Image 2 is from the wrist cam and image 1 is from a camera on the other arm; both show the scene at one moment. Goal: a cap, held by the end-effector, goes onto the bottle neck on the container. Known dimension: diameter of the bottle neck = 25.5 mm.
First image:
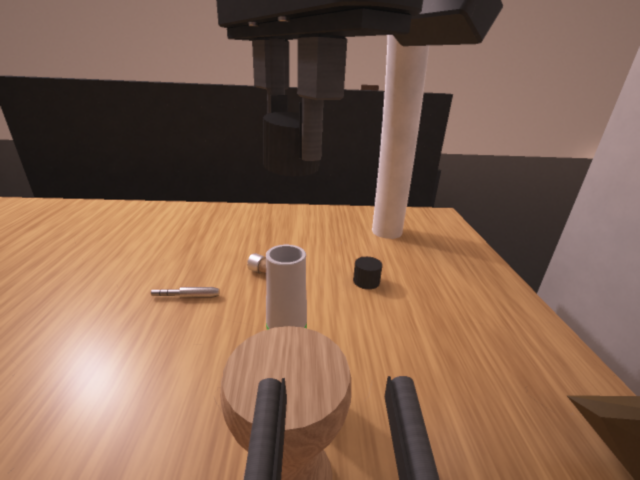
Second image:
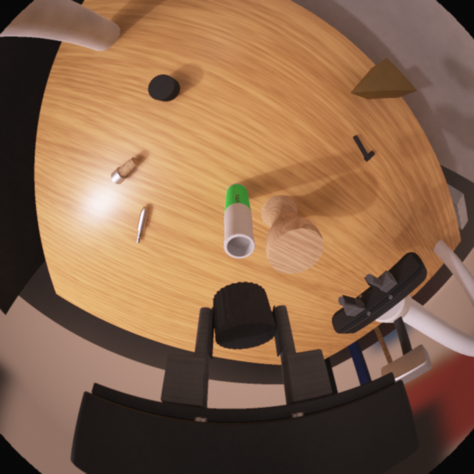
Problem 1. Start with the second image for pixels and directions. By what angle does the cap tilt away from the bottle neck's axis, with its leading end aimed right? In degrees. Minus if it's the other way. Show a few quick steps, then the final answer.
Leading end at x=239, y=299
20 mm back along its center line: x=245, y=329
If it were straight, that would be at x=240, y=329
The difference has a component of 4.2 px right
At about 1.94 px/mm, that's 4.2 / 1.94 = 2.2 mm
Its back end leans asin(2.2 / 20) = 6° that way, so its leading end points left
=> -6
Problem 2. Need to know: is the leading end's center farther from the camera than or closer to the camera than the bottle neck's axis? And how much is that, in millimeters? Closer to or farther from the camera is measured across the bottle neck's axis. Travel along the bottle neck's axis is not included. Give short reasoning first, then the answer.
The second image: leading end at x=239, y=299, bottle neck at x=239, y=247
The first image: leading end at x=291, y=165, bottle neck at x=286, y=253
Let g be the gap along the axis, d the offset away from the second image's camera, and s the offset to the right in the second image
s ≈ -1.3 mm
In the second image it looks 30.7 mm out along the axis: 0.61 g + 0.79 d + 0.01 s = 30.7
In the first image it looks 49.9 mm out along the axis: 0.86 g - 0.24 d - 0.44 s = 49.9
Solving: g = 56.1 mm, d = -4.5 mm
=> Closer, 4.5 mm
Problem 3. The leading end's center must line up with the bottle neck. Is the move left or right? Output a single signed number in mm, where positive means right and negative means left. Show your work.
Leading end at x=239, y=299, bottle neck at x=239, y=247
Gap along the axis ≈ 55.9 mm
Pushed straight on, it lands at x=237, y=242
Its miss has a component of 1.6 px left
Scale that way ≈ 1.24 px/mm
Offset = 1.6 / 1.24 = 1.3 mm
=> 1.3
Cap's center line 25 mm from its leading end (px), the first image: x=293, y=119
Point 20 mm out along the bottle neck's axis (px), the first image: x=285, y=225
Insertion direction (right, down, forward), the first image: [-0.04, 0.88, 0.47]
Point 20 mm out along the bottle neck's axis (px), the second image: x=240, y=263
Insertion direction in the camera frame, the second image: [-0.01, -0.55, 0.83]
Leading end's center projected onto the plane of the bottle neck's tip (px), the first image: x=291, y=251
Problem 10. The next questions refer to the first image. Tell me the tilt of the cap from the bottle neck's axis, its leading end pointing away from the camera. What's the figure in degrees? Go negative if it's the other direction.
6
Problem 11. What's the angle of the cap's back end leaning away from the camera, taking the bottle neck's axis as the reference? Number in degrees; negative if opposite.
-6
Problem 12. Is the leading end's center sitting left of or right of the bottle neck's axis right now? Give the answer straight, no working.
Right
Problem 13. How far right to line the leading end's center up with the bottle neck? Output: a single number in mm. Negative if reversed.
-3.3
